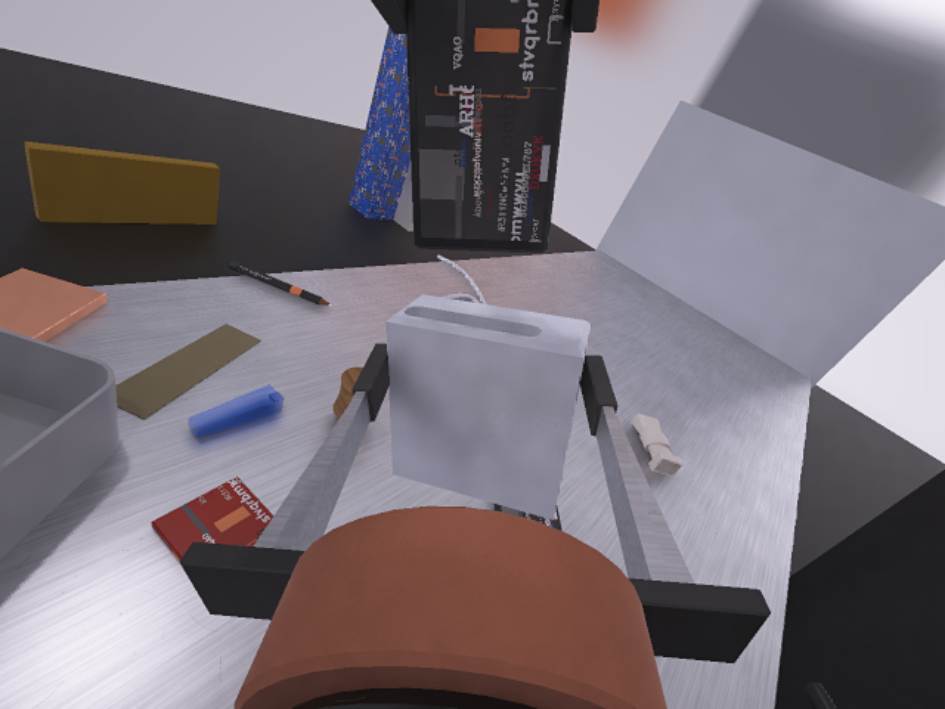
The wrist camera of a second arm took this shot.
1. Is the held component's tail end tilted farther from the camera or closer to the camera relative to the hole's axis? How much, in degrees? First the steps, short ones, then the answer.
If it were straight, the held component would be seen about 77° from end-on
It's seen about 76° from end-on
Its tail end leans 77 - 76 = 1° closer to the camera, so its tip points farther from the camera
=> closer, 1 degree
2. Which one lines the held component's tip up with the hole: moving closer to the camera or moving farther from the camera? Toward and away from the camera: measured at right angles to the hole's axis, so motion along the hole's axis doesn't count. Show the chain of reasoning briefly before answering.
Tip at [480, 249], hole at [470, 320]
Gap along the axis ≈ 27.4 mm
Pushed straight in, it lands at [477, 312]
Its miss has a component of 7.9 px farther from the camera
Scale that way ≈ 0.88 px/mm
Offset = 7.9 / 0.88 = 9.0 mm
=> closer
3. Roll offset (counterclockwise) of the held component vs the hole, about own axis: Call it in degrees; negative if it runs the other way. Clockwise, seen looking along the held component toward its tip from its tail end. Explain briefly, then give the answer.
Across its tip, its midline runs from [418, 247] to [543, 252]
Matched to the hole, that would run from [423, 243] to [542, 256]
So it's rolled about 16° counterclockwise
=> +16
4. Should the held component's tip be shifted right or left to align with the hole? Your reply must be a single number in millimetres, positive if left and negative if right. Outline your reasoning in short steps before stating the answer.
Tip at [480, 249], hole at [470, 320]
Gap along the axis ≈ 27.4 mm
Pushed straight in, it lands at [477, 312]
Its miss has a component of 5.7 px right
Scale that way ≈ 2.35 px/mm
Offset = 5.7 / 2.35 = 2.4 mm
=> +2.4
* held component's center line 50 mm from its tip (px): [485, 108]
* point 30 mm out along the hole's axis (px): [474, 248]
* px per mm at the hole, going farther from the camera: 0.9
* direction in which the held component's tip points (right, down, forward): [-0.03, 0.88, 0.47]
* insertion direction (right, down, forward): [-0.05, 0.89, 0.45]
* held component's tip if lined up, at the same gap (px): [474, 254]
